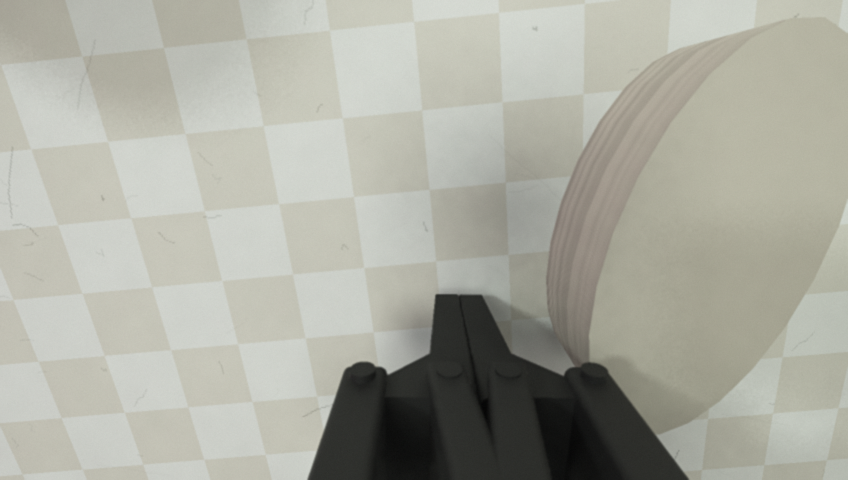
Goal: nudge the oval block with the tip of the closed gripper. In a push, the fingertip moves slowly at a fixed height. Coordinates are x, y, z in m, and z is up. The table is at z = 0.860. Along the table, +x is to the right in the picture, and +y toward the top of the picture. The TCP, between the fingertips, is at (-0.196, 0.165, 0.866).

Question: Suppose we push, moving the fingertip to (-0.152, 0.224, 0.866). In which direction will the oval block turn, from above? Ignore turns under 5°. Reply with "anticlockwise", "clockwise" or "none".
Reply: clockwise
